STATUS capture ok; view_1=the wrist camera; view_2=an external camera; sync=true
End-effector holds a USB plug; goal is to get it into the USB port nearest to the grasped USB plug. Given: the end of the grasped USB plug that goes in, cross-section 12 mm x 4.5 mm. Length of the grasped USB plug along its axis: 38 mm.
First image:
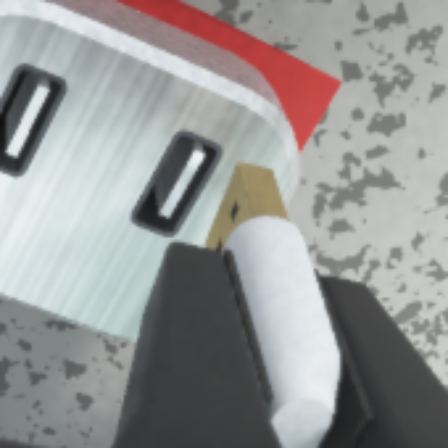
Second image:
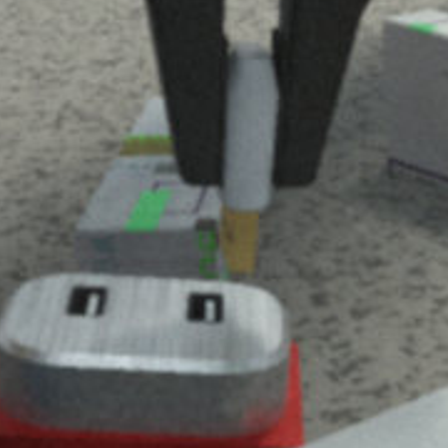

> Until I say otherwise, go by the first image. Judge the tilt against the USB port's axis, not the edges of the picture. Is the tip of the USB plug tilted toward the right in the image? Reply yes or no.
yes
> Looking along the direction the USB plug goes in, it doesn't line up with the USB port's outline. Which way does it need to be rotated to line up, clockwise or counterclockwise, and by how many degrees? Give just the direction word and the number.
clockwise 10
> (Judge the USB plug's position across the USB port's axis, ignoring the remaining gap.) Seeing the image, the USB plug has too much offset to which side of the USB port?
The right
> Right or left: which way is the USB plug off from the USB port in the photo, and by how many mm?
Right, 6 mm
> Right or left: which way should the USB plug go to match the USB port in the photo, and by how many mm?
Left, 6 mm
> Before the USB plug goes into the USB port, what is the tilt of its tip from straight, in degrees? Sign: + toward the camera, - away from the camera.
+4°
